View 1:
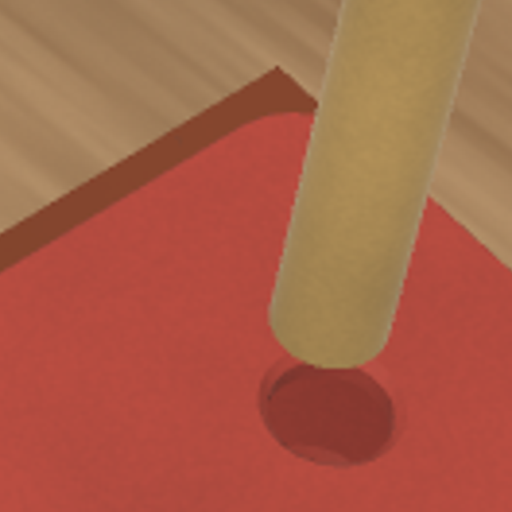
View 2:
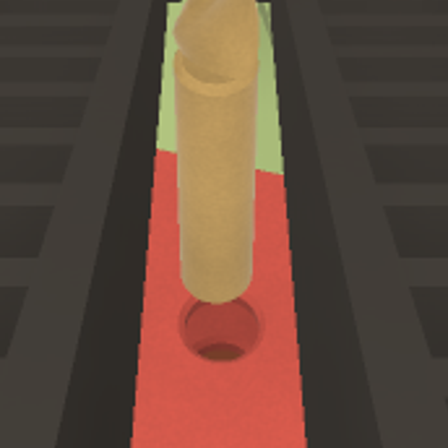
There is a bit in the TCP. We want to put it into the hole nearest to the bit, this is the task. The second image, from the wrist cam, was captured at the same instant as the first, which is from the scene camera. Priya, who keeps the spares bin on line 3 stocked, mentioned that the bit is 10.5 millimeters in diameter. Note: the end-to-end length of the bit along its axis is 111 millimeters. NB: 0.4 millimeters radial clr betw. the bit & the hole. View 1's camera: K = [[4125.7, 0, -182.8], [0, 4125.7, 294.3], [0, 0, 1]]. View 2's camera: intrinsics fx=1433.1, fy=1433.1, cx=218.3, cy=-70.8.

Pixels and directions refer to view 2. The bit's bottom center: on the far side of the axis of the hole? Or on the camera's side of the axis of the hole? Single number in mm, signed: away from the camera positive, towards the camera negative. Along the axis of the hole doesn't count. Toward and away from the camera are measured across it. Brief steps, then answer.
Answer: View 2: bottom at x=216, y=275, hole at x=221, y=323
View 1: bottom at x=327, y=327, hole at x=332, y=405
Let g be the gap along the axis, d the offset away from view 2's camera, and s the offset to the right in view 2
s ≈ -0.8 mm
In view 2 it looks 6.8 mm out along the axis: 0.49 g + 0.87 d = 6.8
In view 1 it looks -2.1 mm across the axis (right is positive): -0.93 d + 0.36 s = -2.1
Solving: g = 10.4 mm, d = 1.9 mm
=> 1.9
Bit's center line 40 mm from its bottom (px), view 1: x=406, y=20
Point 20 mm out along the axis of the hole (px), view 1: x=369, y=265
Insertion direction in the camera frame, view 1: [-0.06, 0.61, 0.79]
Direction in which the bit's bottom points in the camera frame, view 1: [-0.06, 0.61, 0.79]
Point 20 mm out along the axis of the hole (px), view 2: x=222, y=251
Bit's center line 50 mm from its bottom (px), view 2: x=216, y=56
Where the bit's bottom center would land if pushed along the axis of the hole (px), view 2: x=216, y=311
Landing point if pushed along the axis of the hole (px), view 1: x=309, y=399
